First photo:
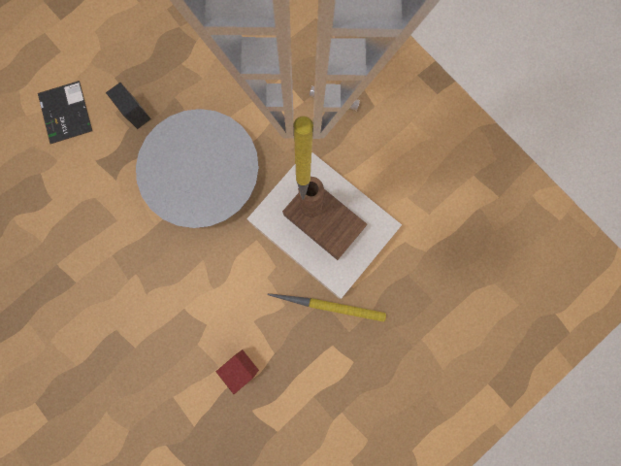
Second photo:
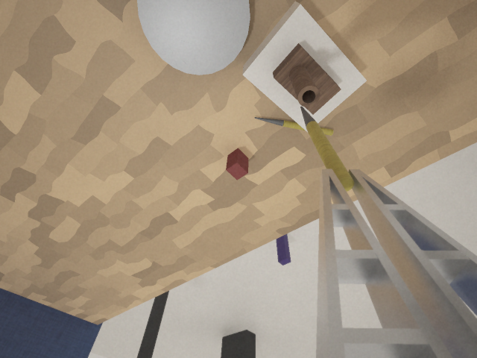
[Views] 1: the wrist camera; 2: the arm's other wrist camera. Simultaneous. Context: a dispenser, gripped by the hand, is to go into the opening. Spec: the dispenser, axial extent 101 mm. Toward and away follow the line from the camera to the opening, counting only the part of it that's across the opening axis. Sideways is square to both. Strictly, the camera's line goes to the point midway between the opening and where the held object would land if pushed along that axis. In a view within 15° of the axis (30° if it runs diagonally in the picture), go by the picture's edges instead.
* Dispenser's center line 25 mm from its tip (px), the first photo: [303, 185]
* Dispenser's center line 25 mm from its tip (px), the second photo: [308, 119]
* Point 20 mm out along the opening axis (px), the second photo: [313, 107]
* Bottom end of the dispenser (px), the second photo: [301, 107]
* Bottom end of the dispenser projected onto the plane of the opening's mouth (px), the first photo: [303, 199]
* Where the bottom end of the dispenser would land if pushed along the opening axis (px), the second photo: [300, 105]
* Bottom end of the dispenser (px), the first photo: [303, 198]
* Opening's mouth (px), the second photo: [308, 96]
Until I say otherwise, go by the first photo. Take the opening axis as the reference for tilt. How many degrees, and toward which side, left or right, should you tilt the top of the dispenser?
2 degrees, left
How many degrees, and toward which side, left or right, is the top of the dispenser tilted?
2 degrees, right
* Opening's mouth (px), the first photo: [311, 188]
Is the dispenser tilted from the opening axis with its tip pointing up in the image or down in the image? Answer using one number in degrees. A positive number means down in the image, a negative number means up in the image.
4
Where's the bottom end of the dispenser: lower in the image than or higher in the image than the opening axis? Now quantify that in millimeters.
7 mm lower
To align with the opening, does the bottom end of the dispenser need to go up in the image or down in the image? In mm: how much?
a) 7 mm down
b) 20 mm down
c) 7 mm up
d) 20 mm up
c
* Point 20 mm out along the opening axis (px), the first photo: [310, 180]
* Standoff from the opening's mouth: 3 mm
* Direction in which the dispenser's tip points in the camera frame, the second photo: [0.01, -0.57, 0.82]
